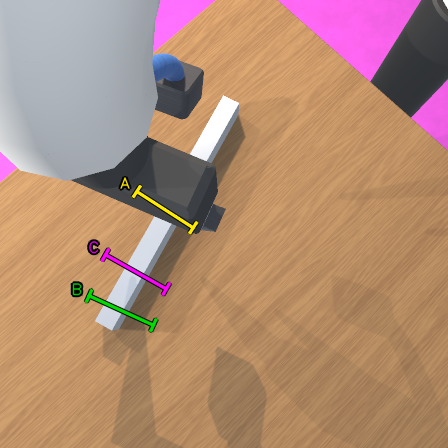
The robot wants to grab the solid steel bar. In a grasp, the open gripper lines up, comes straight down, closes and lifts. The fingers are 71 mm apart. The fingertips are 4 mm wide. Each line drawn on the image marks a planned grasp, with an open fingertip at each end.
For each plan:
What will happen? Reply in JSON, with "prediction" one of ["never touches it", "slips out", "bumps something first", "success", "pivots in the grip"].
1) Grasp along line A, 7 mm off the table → {"prediction": "success"}
